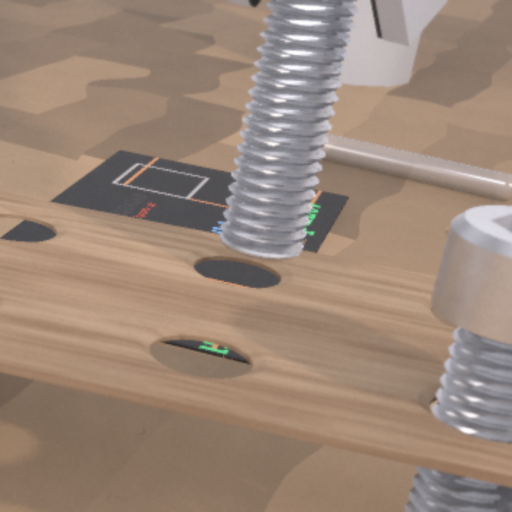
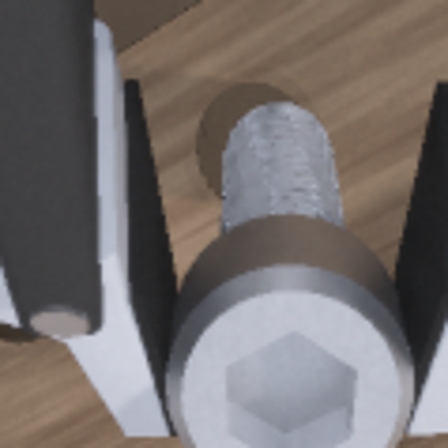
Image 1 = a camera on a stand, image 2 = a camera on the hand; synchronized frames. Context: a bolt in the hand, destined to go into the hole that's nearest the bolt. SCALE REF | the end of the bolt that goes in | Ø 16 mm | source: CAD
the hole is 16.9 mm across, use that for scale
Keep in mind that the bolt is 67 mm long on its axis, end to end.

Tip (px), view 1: (259, 246)
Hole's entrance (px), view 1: (237, 267)
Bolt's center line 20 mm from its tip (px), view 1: (282, 143)
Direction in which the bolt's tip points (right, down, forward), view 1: [-0.12, 0.89, 0.43]
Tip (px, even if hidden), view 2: (279, 164)
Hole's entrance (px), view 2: (254, 152)
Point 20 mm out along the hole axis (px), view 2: (252, 206)
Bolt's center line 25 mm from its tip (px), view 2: (282, 234)
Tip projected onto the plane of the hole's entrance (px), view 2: (278, 151)
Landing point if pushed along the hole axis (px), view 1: (254, 273)
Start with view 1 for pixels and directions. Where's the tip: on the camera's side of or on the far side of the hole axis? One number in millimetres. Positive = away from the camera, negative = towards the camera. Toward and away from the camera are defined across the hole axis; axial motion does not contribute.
-1.6
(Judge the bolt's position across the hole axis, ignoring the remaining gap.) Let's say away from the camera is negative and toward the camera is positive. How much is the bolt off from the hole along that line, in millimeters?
+1.6 mm
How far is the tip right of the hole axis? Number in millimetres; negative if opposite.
3.2
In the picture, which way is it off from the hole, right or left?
right
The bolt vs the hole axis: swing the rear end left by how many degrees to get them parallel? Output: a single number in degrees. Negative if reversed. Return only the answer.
1
